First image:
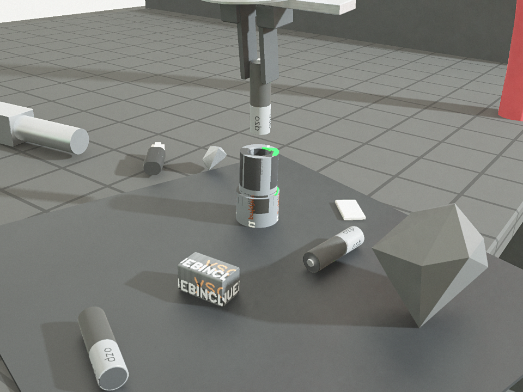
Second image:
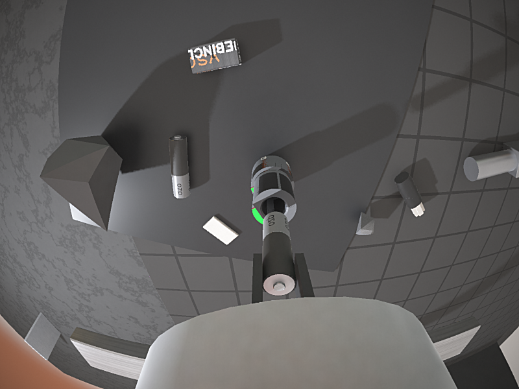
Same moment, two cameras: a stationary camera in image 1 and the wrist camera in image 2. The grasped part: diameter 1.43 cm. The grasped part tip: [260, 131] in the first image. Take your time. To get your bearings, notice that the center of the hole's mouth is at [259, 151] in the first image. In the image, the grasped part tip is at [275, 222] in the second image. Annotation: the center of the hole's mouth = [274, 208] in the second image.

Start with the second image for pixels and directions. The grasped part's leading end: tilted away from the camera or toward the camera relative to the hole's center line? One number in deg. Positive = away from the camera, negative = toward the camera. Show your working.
Leading end at [275, 222]
50 mm back along its center line: [279, 285]
If it were straight, that would be at [280, 290]
The difference has a component of 4.6 px toward the camera
At about 1.5 px/mm, that's 4.6 / 1.5 = 3.1 mm
Its rear end leans asin(3.1 / 50) = 4° that way, so its leading end points away from the camera
=> 4

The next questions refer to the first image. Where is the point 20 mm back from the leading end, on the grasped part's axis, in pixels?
[260, 104]

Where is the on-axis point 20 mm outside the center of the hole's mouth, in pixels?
[260, 124]

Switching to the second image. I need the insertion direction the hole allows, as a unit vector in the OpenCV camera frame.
[0.01, -0.48, 0.88]

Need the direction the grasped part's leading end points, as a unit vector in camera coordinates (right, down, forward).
[0.02, -0.43, 0.90]

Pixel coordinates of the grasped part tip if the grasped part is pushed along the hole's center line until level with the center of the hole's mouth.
[274, 208]

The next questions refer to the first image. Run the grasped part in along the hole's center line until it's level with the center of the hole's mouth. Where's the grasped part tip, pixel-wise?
[259, 151]

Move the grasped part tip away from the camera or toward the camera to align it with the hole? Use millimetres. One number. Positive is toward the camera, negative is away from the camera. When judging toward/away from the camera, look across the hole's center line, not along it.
0.1
